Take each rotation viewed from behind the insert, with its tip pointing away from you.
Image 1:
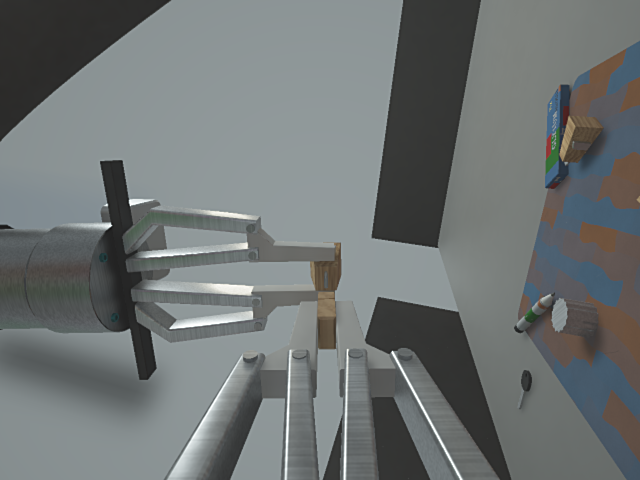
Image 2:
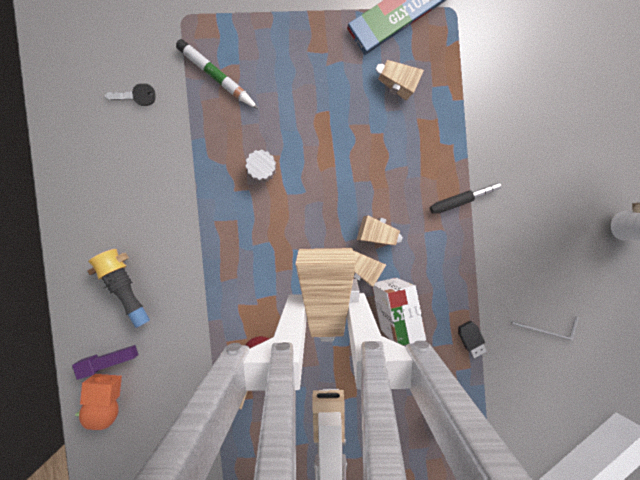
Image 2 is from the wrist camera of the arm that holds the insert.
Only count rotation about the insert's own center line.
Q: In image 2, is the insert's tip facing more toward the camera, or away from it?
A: away
